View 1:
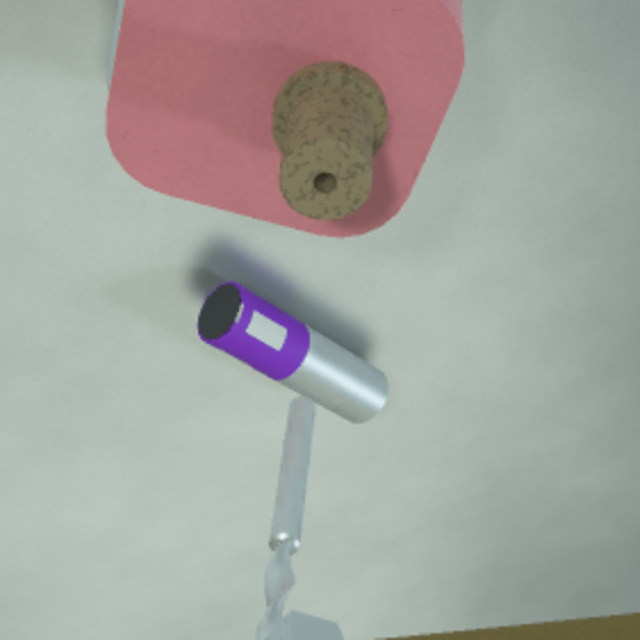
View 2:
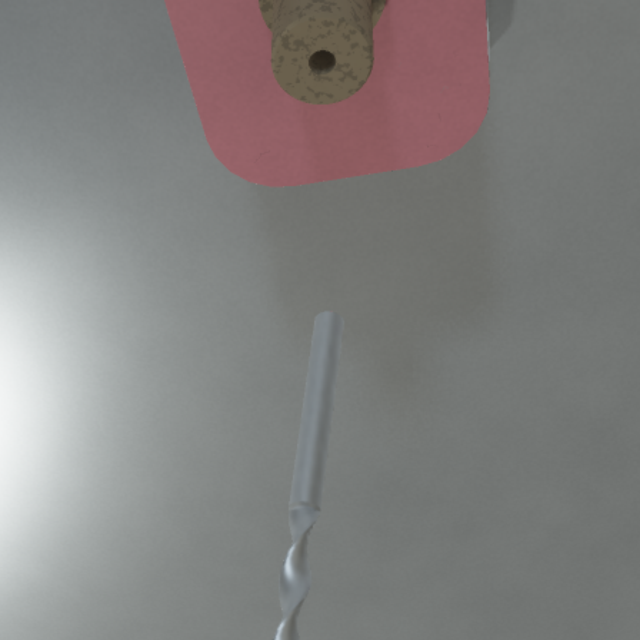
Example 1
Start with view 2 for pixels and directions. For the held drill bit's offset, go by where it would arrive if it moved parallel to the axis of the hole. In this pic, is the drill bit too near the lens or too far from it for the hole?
Too far
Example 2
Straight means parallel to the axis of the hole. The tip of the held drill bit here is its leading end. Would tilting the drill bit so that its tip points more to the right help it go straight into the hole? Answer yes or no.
no
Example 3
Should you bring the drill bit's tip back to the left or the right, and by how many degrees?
The left, 6°
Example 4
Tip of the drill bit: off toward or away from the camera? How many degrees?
Toward, 5°
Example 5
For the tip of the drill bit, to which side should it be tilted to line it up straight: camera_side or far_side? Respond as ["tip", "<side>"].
["tip", "far_side"]
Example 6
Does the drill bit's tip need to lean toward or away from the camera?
It needs to lean away from the camera.
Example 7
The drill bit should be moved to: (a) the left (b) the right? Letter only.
a
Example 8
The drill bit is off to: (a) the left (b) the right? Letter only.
b
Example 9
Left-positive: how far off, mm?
-0.7 mm
